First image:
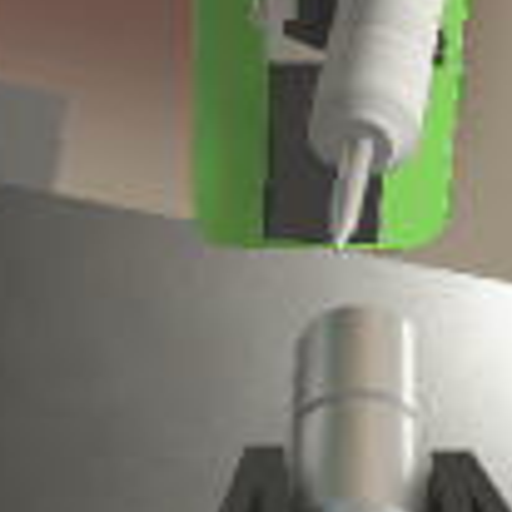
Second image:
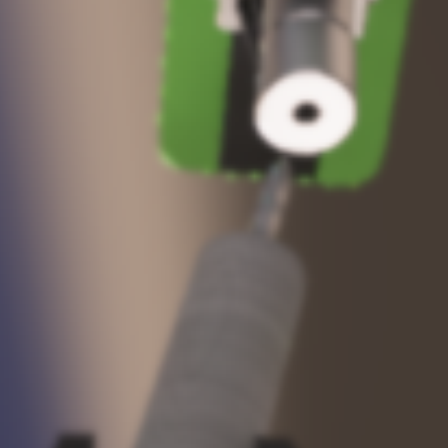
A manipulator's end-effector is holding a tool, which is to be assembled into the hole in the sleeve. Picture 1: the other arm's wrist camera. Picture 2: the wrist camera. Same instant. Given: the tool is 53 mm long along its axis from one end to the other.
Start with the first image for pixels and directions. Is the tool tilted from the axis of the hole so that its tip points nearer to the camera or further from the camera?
Further
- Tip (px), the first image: [335, 251]
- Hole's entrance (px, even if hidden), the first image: [359, 353]

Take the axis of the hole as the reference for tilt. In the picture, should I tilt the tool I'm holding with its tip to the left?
No

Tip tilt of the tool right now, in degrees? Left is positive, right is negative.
+7°
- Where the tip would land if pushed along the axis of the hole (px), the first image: [332, 330]
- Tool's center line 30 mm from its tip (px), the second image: [215, 388]

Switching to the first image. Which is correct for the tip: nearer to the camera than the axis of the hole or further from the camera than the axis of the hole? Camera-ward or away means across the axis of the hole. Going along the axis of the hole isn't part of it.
Nearer
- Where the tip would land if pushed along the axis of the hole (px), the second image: [287, 93]

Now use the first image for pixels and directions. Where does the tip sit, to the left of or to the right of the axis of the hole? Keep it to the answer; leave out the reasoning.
Left

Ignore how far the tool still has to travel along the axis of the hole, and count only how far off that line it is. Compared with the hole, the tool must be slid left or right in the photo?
Right
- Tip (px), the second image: [285, 156]
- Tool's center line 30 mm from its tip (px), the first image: [381, 44]
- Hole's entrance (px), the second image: [306, 113]
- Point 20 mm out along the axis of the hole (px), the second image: [303, 233]
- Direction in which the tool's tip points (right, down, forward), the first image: [-0.25, 0.68, -0.69]
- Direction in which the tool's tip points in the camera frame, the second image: [0.33, -0.70, 0.64]

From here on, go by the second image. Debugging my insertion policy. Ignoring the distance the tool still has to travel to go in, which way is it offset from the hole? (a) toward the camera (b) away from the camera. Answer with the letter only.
a
